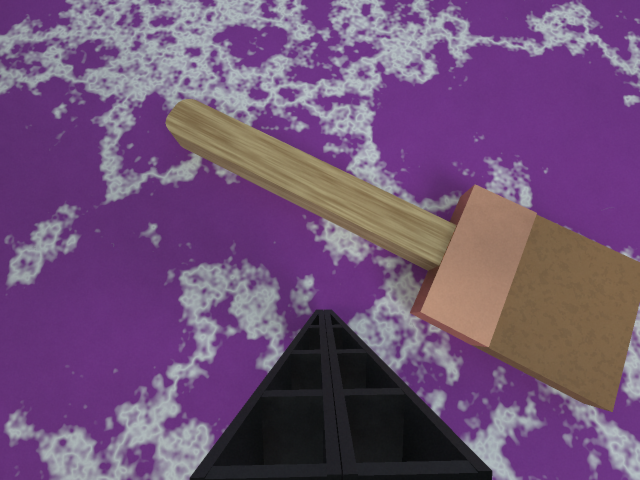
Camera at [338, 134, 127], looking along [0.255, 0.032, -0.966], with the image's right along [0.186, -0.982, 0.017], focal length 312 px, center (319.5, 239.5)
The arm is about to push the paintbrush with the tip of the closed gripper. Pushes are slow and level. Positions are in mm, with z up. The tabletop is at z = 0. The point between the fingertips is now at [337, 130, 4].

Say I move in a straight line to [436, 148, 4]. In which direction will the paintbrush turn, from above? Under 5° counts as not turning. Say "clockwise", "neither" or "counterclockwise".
clockwise
